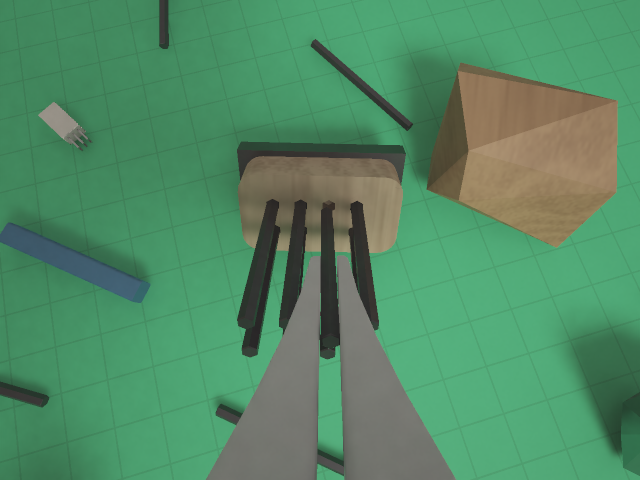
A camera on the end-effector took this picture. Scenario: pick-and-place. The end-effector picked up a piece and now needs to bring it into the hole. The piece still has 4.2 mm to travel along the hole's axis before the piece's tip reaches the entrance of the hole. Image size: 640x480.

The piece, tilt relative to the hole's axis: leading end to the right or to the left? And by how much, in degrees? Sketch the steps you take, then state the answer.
Leading end at [326, 212]
50 mm back along its center line: [329, 310]
If it were straight, that would be at [325, 324]
The difference has a component of 3.9 px to the right
At about 4.36 px/mm, that's 3.9 / 4.36 = 0.9 mm
Its rear end leans asin(0.9 / 50) = 1° that way, so its leading end points to the left
=> Left, 1 degree

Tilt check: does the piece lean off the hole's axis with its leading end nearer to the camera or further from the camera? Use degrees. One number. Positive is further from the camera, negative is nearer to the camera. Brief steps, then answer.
If it were straight, the piece would be seen about 31° from end-on
It's seen about 26° from end-on
Its rear end leans 31 - 26 = 5° nearer to the camera, so its leading end points further from the camera
=> 5

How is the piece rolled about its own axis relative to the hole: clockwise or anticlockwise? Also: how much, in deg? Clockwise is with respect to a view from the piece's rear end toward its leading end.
Anticlockwise, 2 degrees
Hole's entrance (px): [328, 206]
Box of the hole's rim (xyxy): [322, 200, 335, 212]
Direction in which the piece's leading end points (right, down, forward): [0.00, -0.50, 0.86]
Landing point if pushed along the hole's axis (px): [326, 206]
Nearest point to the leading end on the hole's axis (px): [328, 212]
